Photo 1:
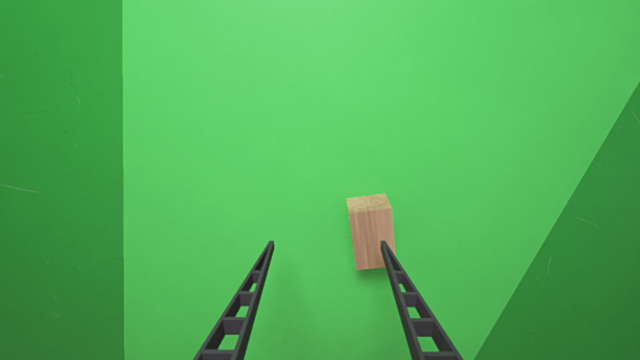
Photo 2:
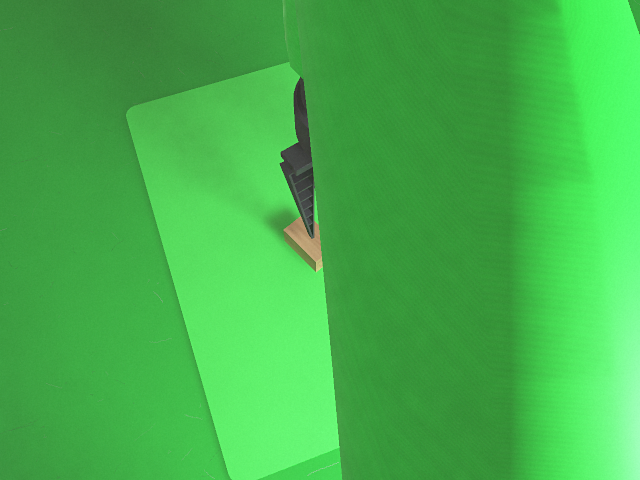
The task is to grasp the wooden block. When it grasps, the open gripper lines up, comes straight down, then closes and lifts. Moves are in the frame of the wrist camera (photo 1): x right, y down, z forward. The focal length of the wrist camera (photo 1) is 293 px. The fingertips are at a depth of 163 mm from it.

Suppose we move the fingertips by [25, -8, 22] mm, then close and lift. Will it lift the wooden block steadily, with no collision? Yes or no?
Yes
